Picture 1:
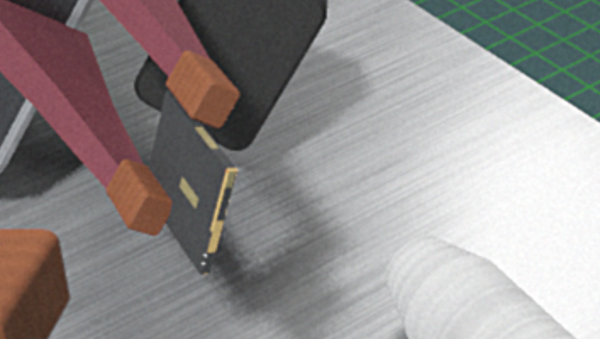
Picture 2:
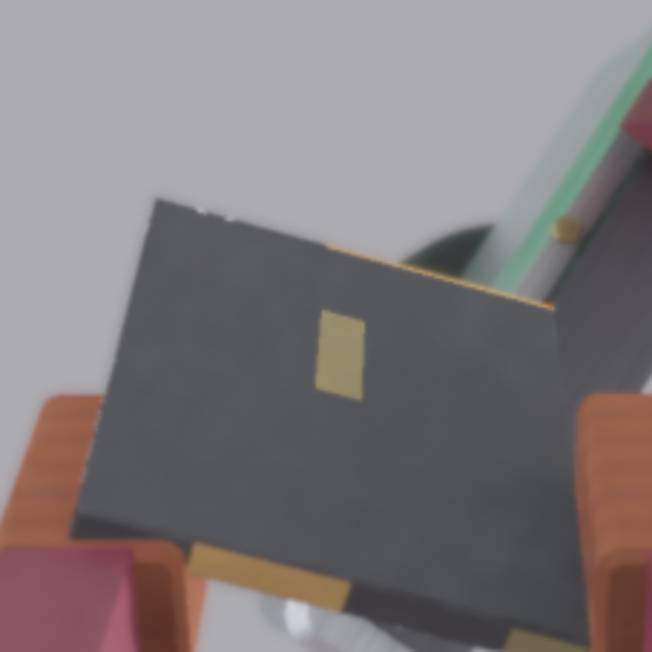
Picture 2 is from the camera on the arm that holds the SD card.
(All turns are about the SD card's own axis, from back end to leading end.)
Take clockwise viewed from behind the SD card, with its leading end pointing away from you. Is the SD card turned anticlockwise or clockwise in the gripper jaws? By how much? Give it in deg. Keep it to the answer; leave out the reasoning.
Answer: Clockwise, 18 degrees

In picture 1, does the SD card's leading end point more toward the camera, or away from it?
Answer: Toward
